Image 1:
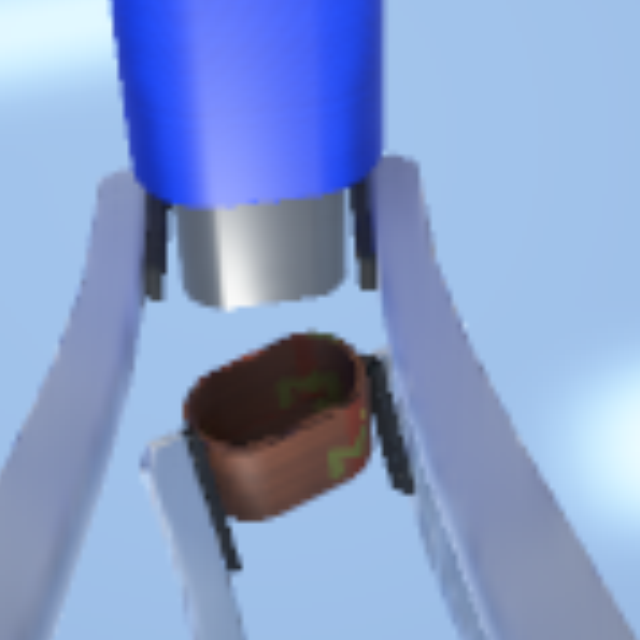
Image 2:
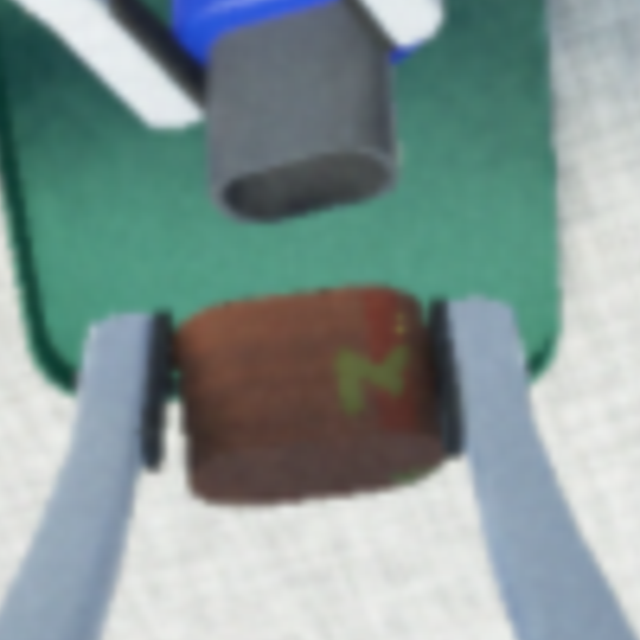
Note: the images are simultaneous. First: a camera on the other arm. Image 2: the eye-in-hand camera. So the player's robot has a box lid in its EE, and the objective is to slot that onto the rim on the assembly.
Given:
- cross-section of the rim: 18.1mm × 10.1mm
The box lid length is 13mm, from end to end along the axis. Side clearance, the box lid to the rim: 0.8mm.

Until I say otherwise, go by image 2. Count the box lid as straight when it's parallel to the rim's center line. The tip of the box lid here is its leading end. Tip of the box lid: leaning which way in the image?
Left
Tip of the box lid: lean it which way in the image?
Right
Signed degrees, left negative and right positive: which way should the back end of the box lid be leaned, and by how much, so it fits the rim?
-4°
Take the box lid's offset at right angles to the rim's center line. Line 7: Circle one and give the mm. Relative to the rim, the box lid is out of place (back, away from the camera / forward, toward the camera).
Forward, toward the camera, 2.8 mm
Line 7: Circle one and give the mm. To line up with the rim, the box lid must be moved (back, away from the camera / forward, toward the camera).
Back, away from the camera, 2.8 mm
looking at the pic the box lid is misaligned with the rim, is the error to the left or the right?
to the left
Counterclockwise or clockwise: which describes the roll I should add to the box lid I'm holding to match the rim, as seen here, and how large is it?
Counterclockwise, 20°.
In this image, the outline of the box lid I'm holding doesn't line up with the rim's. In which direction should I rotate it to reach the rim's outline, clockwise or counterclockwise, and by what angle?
Counterclockwise, 20°.
